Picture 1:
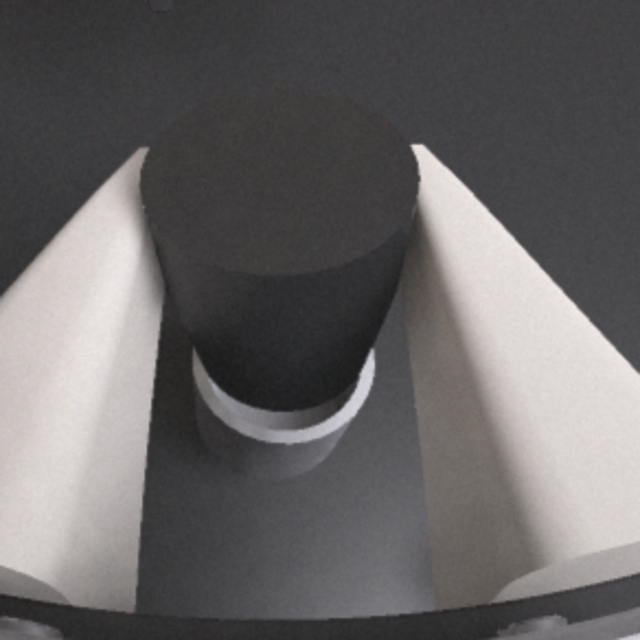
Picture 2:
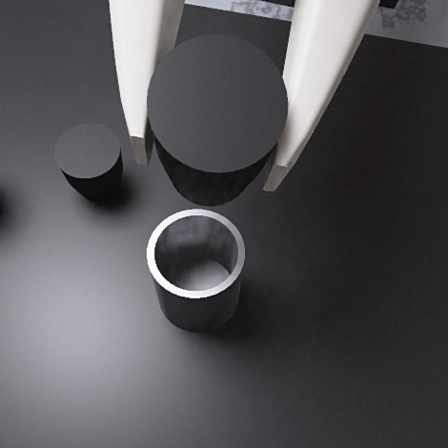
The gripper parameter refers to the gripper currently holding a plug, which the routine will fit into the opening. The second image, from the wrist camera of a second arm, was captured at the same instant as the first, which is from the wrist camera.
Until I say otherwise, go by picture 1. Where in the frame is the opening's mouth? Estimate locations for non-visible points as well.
(284, 357)
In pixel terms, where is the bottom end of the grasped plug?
(283, 340)
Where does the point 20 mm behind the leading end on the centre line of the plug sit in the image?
(281, 261)
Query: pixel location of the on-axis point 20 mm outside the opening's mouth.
(293, 323)
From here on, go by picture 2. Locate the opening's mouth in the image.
(196, 252)
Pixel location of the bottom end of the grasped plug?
(209, 165)
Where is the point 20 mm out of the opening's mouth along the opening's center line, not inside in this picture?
(194, 226)
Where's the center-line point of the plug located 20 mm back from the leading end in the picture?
(213, 136)
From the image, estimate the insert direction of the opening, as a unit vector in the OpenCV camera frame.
[0.02, 0.29, 0.96]
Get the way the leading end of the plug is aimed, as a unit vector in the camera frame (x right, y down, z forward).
[-0.03, 0.04, 1.00]
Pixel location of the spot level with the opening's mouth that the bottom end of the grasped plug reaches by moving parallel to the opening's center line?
(209, 228)
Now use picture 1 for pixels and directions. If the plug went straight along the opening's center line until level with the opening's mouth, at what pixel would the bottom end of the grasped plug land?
(267, 406)
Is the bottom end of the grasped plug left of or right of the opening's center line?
Left
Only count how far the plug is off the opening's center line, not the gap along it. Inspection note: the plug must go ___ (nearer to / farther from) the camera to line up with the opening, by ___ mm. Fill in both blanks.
Farther from, 12.0 mm
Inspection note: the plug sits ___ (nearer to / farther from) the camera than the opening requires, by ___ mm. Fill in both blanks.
Nearer to, 12.0 mm
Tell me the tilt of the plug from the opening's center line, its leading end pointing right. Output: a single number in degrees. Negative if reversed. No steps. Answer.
8
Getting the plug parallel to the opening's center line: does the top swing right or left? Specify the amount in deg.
Right, 8°
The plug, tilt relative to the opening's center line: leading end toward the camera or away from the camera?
Toward
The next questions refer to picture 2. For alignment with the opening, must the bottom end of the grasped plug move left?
Yes
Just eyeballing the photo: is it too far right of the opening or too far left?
It's too far right.
